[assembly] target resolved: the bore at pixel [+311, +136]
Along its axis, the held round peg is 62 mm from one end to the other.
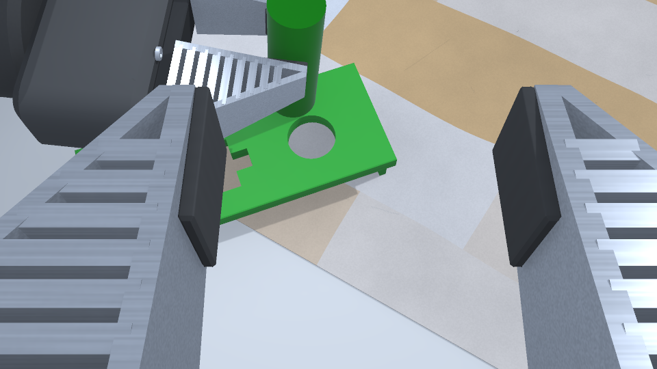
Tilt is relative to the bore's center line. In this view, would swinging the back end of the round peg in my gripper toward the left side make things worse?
No
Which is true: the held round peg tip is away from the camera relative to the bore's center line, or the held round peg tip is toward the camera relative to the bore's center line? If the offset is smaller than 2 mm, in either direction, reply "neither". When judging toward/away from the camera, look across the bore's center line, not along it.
away
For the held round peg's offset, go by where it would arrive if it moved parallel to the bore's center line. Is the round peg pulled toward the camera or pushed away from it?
pushed
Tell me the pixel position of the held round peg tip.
(292, 96)
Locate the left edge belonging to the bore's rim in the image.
(287, 139)
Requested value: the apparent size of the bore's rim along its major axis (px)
48
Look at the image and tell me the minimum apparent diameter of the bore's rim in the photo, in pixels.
43
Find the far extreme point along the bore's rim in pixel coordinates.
(308, 115)
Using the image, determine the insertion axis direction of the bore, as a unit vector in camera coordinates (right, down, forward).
[0.01, 0.37, 0.93]
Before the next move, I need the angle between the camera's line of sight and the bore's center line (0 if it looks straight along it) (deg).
27
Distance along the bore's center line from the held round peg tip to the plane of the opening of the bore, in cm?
0.15 cm
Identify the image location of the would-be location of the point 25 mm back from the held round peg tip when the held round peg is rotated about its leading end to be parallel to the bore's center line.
(287, 64)
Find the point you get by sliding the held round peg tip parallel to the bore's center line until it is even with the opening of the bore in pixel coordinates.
(292, 98)
